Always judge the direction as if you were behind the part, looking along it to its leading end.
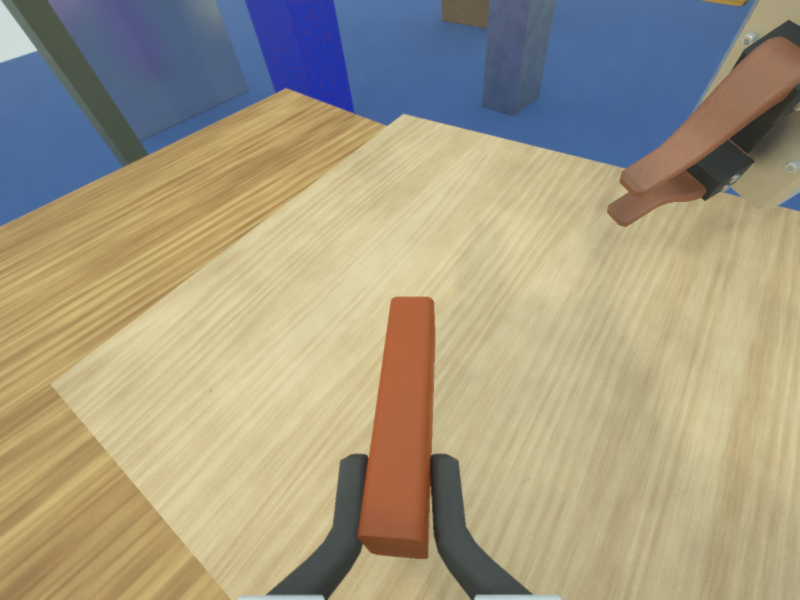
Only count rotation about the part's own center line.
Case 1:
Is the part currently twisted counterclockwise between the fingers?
yes
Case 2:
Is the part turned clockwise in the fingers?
no
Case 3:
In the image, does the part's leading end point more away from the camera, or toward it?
away
